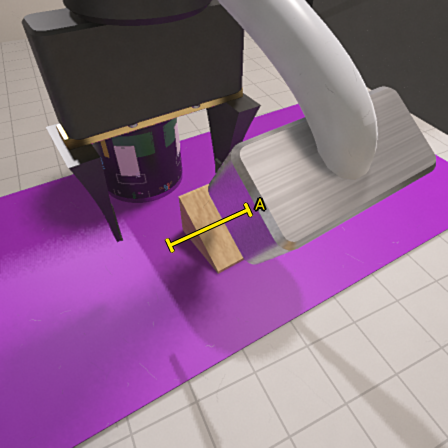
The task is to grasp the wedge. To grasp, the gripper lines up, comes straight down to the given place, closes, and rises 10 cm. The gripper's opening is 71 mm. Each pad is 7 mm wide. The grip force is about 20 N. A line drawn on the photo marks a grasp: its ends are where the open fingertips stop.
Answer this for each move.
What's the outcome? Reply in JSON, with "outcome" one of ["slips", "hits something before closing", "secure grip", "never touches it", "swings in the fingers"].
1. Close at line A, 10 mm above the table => {"outcome": "secure grip"}
